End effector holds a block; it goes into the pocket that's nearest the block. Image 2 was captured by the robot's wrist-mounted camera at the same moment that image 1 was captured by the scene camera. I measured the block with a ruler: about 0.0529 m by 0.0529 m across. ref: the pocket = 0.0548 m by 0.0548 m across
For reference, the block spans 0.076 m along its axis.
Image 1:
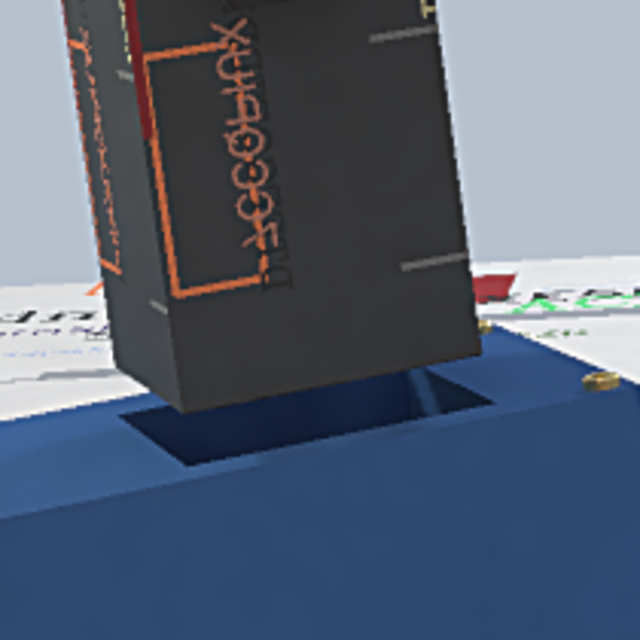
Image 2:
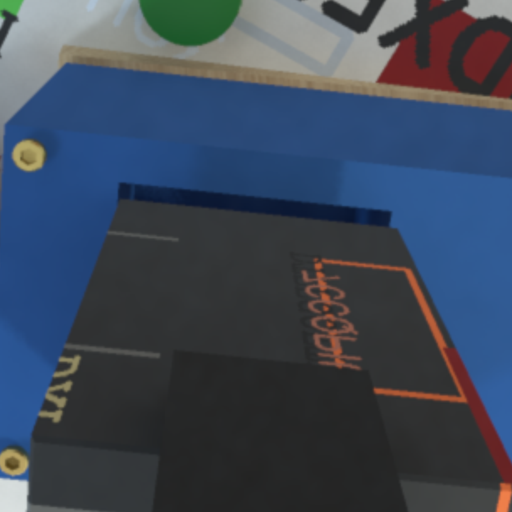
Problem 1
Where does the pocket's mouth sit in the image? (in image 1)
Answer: [302, 409]

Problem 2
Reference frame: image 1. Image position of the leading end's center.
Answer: [294, 362]

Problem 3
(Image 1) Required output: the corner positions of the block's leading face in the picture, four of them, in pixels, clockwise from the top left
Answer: [114, 369], [393, 315], [483, 355], [182, 415]

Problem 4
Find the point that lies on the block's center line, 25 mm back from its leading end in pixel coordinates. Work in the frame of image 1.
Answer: [274, 223]

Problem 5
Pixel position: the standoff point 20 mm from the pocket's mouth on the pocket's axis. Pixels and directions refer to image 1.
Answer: [286, 298]

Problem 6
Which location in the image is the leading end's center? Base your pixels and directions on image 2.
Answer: [243, 338]

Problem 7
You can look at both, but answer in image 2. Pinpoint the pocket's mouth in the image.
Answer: [240, 321]

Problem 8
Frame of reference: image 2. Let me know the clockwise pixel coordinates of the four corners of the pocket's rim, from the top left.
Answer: [118, 182], [392, 211], [352, 450], [99, 424]

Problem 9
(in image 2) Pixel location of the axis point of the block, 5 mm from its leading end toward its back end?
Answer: [243, 351]

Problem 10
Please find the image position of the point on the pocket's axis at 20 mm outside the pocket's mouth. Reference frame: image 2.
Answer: [241, 372]

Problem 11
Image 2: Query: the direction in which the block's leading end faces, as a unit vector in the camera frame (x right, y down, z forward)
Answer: [0.02, -0.25, 0.97]

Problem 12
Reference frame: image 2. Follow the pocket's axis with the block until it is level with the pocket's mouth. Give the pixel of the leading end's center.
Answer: [243, 318]

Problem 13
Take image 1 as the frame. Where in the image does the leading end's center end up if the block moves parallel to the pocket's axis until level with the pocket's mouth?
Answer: [300, 410]

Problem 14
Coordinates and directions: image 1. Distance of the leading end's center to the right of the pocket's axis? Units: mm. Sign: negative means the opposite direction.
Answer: -0.3

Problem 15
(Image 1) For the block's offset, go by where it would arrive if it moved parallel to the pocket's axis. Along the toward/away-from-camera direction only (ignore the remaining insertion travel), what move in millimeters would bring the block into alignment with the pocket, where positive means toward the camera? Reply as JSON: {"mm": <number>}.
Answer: {"mm": -0.9}

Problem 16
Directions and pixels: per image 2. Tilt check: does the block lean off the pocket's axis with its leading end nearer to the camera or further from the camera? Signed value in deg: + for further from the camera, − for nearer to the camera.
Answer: 0
